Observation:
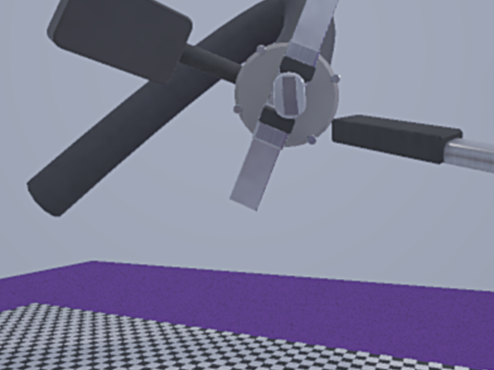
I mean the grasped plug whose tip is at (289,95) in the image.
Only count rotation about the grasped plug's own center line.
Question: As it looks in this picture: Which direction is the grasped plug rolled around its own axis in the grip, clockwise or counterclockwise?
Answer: Counterclockwise
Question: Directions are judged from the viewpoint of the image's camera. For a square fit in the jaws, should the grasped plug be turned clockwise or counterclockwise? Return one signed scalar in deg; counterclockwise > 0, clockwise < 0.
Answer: -24.7
